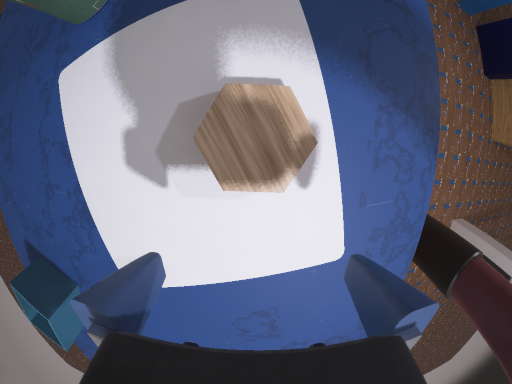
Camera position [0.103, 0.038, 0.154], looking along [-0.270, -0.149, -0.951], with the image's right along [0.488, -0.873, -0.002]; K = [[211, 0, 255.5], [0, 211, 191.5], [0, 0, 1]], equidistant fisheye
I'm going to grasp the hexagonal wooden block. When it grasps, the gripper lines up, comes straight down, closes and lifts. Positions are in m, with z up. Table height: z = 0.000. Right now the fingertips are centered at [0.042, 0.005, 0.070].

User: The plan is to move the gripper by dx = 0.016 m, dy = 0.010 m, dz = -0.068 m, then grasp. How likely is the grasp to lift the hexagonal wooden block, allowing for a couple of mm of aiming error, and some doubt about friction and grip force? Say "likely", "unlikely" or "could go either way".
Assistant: could go either way

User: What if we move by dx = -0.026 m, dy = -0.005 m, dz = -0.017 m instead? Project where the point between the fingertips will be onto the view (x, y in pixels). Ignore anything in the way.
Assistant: [242, 284]

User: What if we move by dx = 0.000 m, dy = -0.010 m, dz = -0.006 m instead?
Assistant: [271, 270]

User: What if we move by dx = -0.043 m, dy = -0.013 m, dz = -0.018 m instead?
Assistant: [241, 302]

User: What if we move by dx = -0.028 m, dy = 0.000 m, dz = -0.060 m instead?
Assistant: [238, 247]

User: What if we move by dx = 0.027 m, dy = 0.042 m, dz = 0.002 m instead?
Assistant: [197, 188]

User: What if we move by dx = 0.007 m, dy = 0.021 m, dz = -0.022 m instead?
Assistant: [228, 222]

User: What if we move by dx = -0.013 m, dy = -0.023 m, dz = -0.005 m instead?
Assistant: [279, 294]
